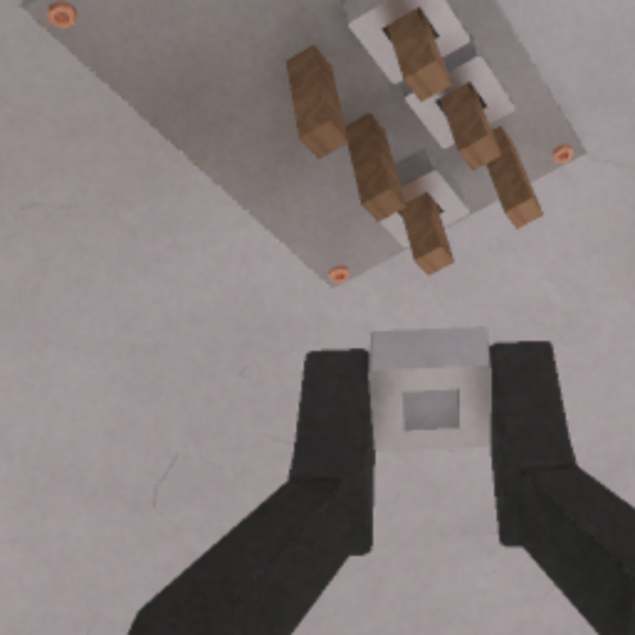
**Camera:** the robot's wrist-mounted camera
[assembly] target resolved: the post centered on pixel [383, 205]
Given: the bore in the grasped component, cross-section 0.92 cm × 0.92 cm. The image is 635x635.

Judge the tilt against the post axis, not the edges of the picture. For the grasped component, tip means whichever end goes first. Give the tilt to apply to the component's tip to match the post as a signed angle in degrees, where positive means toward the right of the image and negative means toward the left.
-9°
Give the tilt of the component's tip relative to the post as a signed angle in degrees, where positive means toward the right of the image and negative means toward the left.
+9°
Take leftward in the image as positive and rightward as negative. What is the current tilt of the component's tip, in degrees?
-9°
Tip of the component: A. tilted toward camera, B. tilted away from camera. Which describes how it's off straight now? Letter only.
B
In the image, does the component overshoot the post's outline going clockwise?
Yes.
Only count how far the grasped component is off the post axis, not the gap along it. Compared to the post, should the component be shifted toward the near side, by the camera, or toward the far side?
Toward the far side, 10 mm.
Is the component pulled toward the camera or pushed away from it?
pulled
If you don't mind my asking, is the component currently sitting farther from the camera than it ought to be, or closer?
closer
